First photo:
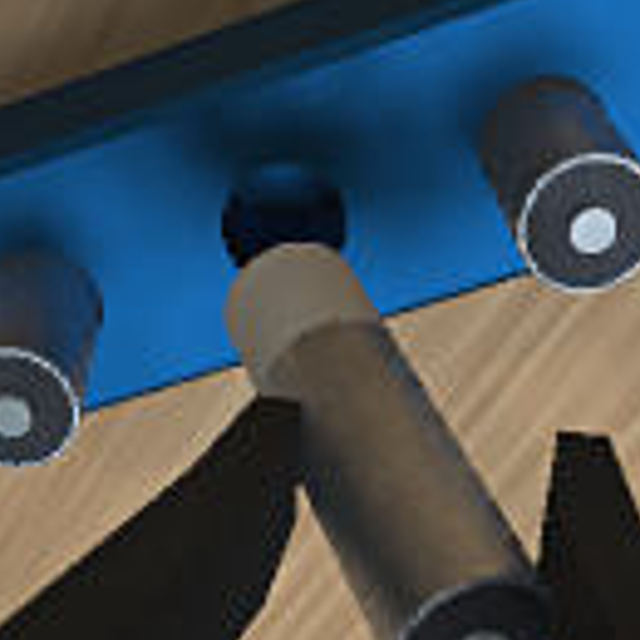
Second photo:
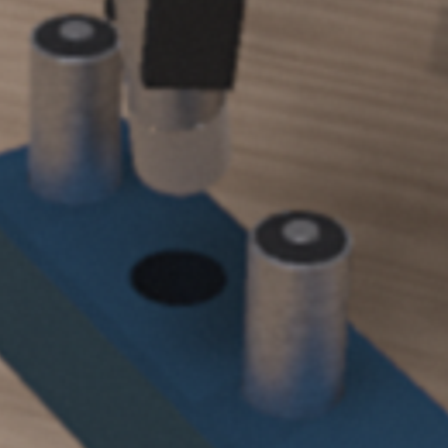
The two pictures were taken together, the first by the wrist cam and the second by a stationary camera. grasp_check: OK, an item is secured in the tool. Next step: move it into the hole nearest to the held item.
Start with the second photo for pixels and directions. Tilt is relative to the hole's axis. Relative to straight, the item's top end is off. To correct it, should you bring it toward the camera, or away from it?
away

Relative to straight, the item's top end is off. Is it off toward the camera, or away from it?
toward

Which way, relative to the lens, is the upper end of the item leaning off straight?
Toward the lens

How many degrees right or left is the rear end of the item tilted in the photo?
5° left.

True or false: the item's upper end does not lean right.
true

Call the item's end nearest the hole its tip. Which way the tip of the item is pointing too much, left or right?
It points too much to the right.
